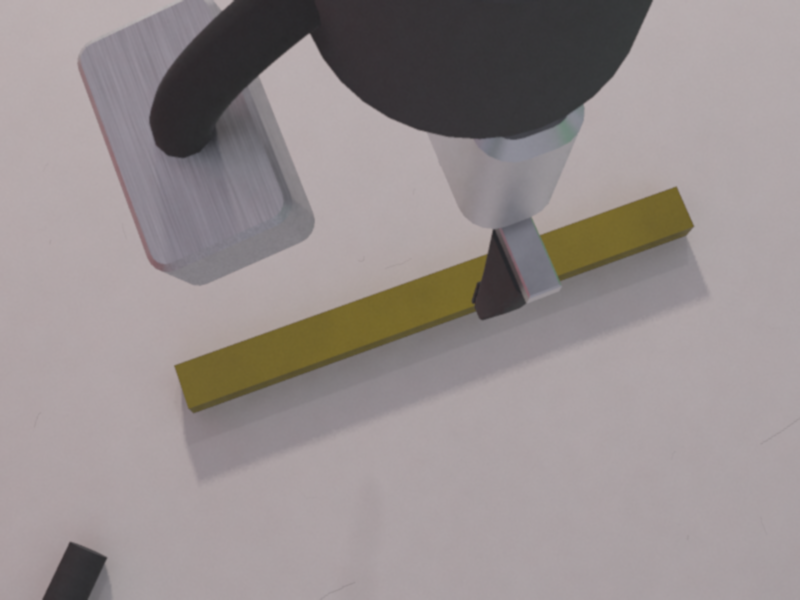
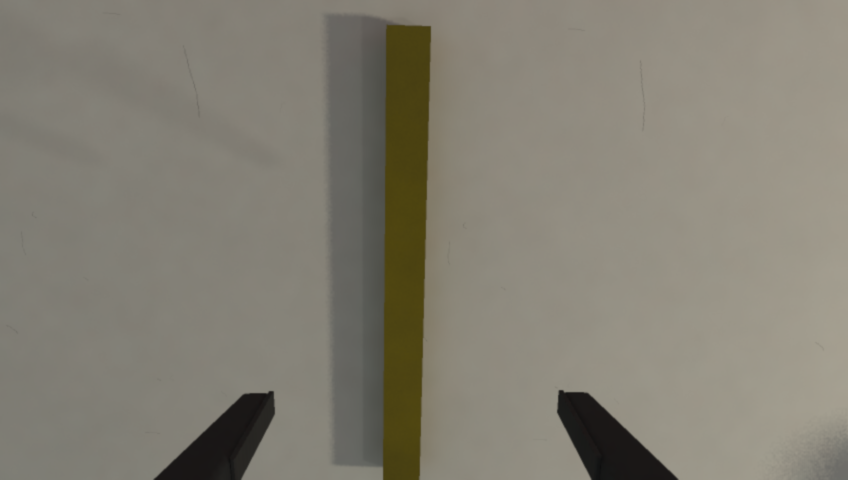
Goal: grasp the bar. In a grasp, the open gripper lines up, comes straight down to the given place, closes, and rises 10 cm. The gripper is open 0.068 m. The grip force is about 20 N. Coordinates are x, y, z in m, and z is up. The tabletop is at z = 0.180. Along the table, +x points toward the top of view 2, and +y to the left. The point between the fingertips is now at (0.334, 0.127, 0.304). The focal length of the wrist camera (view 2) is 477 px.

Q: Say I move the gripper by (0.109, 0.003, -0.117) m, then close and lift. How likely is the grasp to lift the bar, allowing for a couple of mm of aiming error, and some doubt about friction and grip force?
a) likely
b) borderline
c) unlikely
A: b
